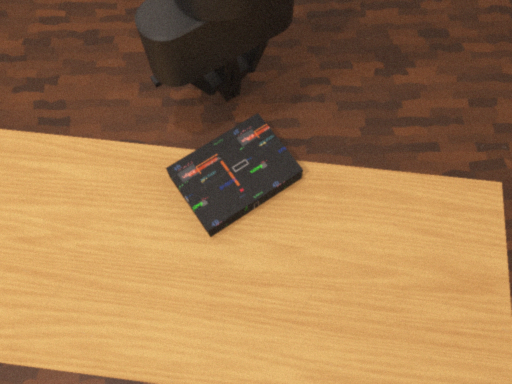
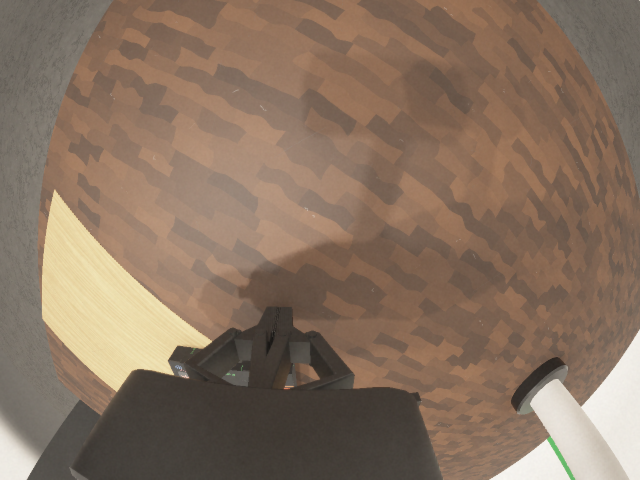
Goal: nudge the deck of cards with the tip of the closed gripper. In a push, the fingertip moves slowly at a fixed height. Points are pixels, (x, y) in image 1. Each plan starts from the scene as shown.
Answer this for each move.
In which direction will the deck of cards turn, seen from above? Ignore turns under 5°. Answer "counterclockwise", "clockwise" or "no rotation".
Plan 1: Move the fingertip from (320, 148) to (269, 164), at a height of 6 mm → no rotation
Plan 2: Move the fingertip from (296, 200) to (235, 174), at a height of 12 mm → no rotation
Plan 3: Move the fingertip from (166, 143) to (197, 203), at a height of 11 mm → counterclockwise
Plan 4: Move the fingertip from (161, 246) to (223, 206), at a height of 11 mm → counterclockwise
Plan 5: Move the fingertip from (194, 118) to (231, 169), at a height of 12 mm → no rotation
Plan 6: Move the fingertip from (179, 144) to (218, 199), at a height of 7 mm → counterclockwise
